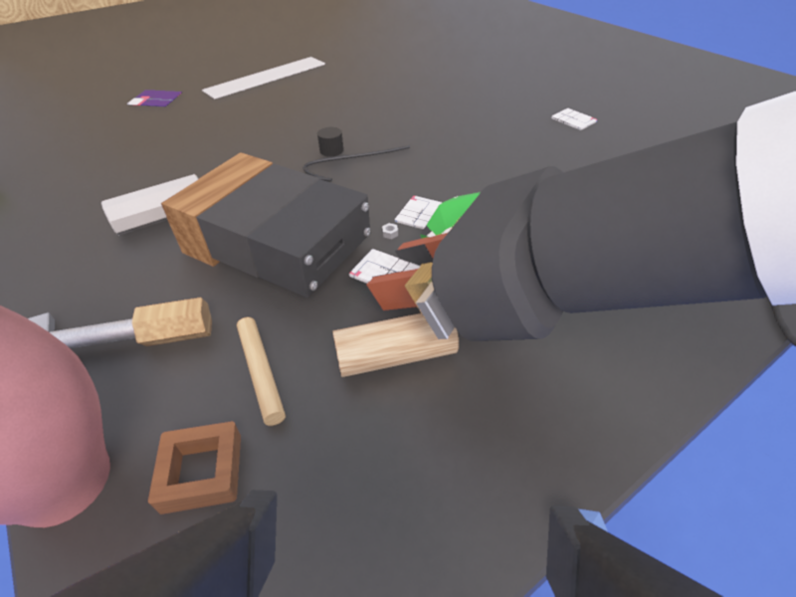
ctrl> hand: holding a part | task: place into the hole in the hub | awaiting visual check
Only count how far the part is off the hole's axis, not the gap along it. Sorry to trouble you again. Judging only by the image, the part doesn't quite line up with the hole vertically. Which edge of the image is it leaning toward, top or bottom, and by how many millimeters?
Top, 1.5 mm

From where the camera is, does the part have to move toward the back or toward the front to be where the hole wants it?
front

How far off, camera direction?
4.5 mm too far from the camera.

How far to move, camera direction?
4.5 mm toward the camera.
